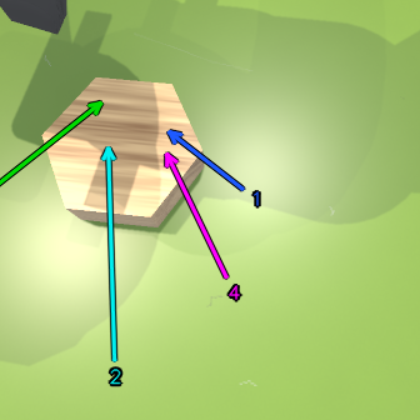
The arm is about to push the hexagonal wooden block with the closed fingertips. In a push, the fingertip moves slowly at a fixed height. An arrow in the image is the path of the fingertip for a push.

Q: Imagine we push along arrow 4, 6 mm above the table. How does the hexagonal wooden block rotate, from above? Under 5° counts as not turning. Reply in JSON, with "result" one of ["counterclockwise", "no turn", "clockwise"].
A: {"result": "counterclockwise"}
